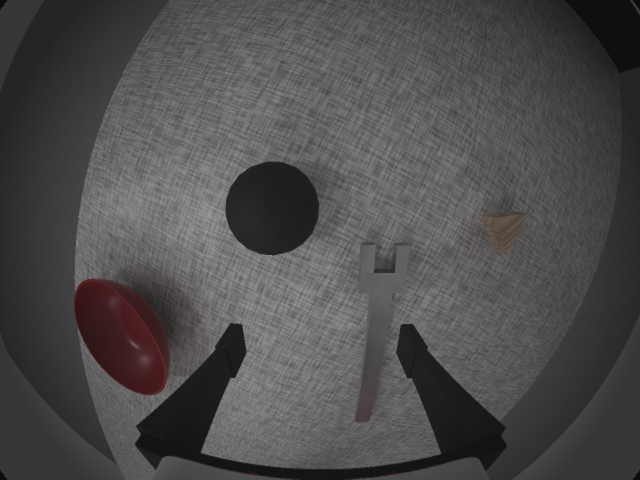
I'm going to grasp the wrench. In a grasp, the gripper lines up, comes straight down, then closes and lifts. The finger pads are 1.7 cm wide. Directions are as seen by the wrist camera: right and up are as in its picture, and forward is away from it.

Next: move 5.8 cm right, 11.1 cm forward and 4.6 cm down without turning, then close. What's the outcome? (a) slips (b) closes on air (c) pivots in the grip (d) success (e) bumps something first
d
